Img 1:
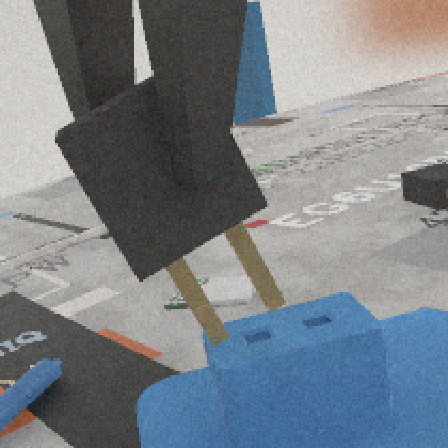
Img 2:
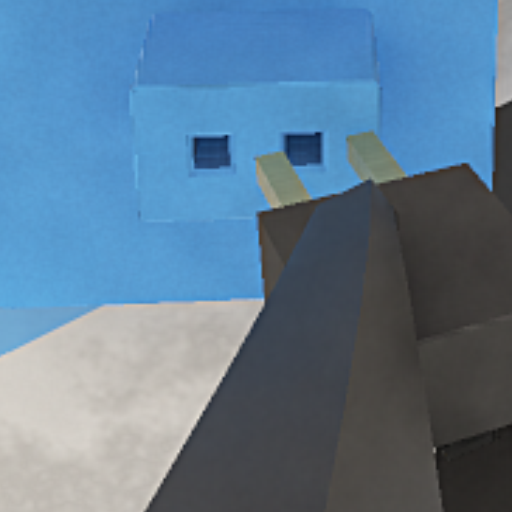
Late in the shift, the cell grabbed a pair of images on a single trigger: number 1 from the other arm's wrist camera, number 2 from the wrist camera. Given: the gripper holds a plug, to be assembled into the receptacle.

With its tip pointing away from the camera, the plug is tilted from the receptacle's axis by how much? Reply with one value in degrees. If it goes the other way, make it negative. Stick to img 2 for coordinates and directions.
1
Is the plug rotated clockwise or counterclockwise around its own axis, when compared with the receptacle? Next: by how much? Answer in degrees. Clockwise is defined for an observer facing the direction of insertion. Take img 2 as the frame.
counterclockwise, 2°
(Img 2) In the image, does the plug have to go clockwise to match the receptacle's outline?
Yes.
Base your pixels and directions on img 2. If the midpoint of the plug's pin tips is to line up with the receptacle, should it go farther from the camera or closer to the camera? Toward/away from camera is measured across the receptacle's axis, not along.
farther
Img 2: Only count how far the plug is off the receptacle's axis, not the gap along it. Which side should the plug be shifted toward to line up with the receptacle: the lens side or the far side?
the far side
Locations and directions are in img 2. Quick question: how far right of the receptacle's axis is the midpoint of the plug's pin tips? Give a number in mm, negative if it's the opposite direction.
7.4
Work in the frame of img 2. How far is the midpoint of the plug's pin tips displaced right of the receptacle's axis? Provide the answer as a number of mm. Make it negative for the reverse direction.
7.4
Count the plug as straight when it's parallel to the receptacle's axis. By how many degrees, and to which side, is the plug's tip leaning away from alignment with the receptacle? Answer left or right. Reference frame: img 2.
17 degrees, left
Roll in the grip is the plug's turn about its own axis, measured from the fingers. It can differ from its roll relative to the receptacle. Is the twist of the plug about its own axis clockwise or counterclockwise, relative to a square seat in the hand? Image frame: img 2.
clockwise
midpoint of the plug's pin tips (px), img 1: [247, 321]
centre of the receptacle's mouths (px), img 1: [287, 326]
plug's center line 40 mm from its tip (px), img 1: [139, 131]
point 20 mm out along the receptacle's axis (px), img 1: [269, 227]
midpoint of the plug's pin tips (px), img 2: [315, 155]
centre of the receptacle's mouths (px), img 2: [257, 153]
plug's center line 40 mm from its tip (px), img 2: [436, 343]
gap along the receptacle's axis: 3.9 mm
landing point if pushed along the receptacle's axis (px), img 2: [315, 140]
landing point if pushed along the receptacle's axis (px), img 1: [251, 340]
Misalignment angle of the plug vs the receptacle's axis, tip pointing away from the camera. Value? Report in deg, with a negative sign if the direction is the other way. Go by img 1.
3
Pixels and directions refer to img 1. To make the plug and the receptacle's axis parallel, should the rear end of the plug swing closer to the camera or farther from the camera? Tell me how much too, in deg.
farther, 3°
